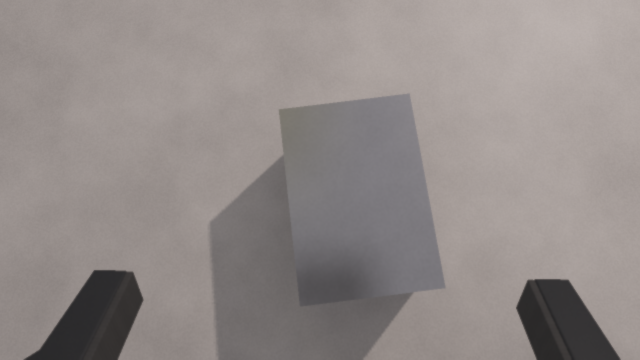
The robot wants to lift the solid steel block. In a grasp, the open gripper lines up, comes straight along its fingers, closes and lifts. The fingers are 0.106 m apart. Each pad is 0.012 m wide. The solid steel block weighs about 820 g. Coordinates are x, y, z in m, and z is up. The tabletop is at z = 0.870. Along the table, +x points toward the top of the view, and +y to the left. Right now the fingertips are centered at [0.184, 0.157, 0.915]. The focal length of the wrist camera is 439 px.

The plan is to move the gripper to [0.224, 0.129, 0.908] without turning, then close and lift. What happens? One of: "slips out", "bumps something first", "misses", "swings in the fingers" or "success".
success

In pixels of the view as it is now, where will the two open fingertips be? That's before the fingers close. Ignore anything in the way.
[247, 156] and [586, 161]

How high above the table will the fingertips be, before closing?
0.038 m

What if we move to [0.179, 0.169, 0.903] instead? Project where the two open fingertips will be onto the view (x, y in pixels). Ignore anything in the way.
[115, 301] and [463, 308]

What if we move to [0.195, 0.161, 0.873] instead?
[177, 255] and [457, 260]

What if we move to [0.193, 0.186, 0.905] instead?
[63, 256] and [408, 263]

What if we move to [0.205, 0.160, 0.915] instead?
[137, 211] and [503, 217]

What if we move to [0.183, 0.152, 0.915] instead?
[157, 289] and [540, 297]
